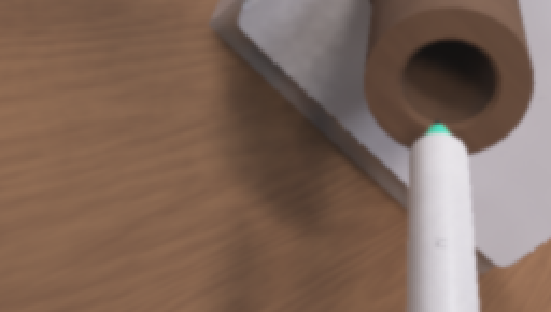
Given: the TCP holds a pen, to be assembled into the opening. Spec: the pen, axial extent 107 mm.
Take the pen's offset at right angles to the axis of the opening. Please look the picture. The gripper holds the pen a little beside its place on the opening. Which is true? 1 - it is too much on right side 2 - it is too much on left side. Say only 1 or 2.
2
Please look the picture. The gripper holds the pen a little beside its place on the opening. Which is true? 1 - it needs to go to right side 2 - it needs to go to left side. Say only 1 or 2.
1
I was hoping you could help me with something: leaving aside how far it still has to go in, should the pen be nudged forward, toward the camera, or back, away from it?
forward
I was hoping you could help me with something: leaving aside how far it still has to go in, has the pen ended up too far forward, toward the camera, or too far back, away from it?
back
